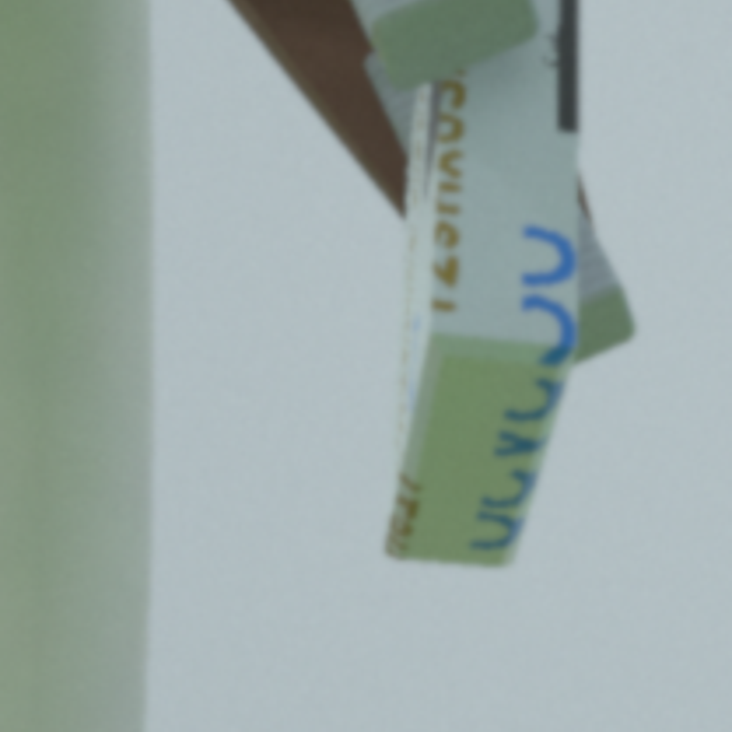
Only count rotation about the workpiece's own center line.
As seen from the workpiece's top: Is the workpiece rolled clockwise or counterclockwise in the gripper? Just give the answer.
counterclockwise
